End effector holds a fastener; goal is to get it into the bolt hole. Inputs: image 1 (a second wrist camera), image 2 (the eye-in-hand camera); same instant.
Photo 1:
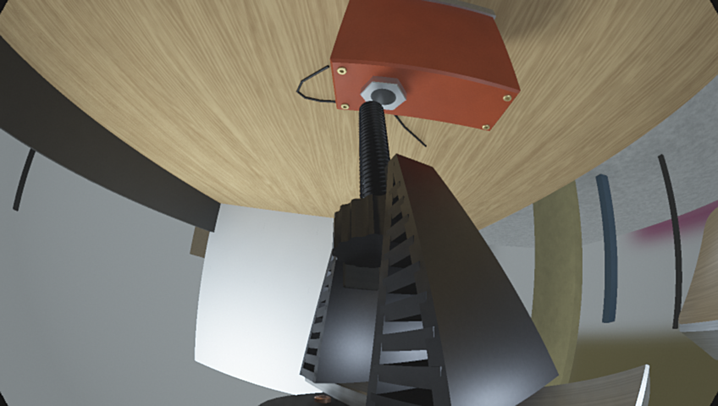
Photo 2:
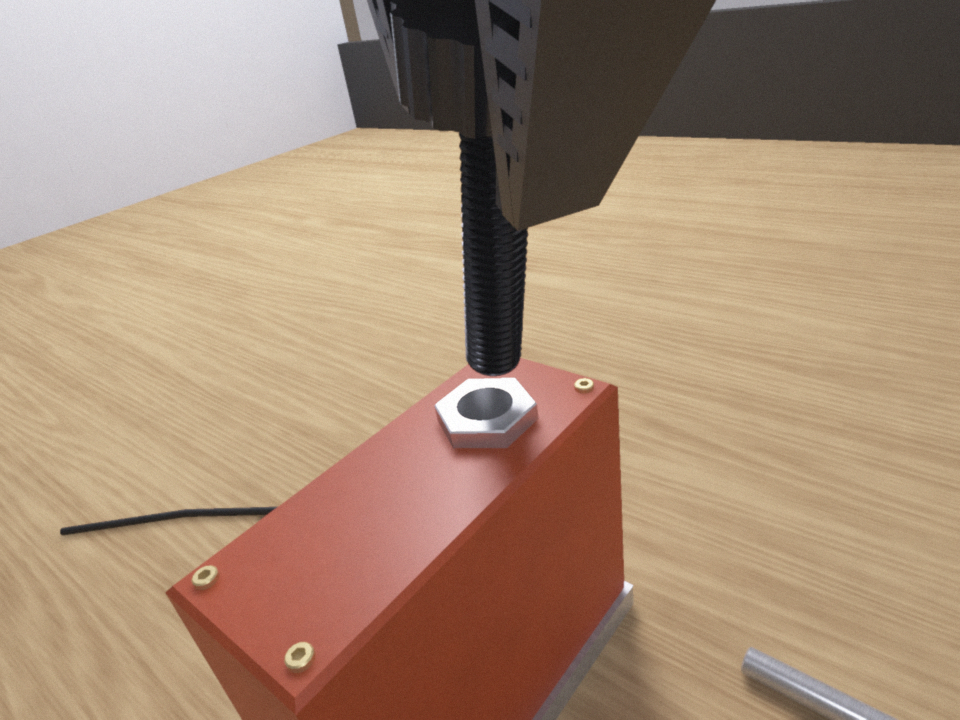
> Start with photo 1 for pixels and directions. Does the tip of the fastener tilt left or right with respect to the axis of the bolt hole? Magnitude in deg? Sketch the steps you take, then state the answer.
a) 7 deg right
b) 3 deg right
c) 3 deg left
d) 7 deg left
Tip at (371, 110)
50 mm back along its center line: (377, 200)
If it were straight, that would be at (357, 214)
The difference has a component of 17.4 px right
At about 2.77 px/mm, that's 17.4 / 2.77 = 6.3 mm
Its tail end leans asin(6.3 / 50) = 7° that way, so its tip points left
So: d

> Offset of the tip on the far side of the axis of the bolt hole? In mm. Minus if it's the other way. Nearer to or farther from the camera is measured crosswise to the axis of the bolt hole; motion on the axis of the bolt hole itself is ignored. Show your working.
Photo 1: tip at (371, 110), bolt hole at (383, 97)
Photo 2: tip at (493, 357), bolt hole at (484, 403)
Let g be the gap along the axis, d the offset away from photo 1's camera, and s the offset to the right in photo 1
s ≈ -5.0 mm
In photo 1 it looks 6.7 mm out along the axis: 0.75 g + 0.66 d + 0.02 s = 6.7
In photo 2 it looks 3.5 mm across the axis (right is positive): -0.7 d - 0.71 s = 3.5
Solving: g = 9.0 mm, d = 0.1 mm
So: +0.1

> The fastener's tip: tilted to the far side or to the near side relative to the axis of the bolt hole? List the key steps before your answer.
If it were straight, the fastener would be seen about 52° from end-on
It's seen about 37° from end-on
Its tail end leans 52 - 37 = 15° to the near side, so its tip points to the far side
So: far side
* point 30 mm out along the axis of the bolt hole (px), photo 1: (377, 150)
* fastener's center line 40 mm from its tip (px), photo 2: (495, 193)
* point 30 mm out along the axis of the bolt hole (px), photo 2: (463, 275)
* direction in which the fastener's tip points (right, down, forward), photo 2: [-0.01, 0.68, 0.74]
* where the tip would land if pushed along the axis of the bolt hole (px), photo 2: (498, 391)
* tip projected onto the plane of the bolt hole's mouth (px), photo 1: (373, 96)

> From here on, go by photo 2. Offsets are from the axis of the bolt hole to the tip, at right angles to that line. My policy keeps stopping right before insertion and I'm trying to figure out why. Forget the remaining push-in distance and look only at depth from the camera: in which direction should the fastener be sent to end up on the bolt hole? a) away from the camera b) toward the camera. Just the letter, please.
b

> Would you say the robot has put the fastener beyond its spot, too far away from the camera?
Yes

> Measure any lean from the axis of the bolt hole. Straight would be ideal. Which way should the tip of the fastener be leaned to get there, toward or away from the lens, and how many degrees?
Toward the lens, 17°

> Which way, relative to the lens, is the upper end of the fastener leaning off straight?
Toward the lens
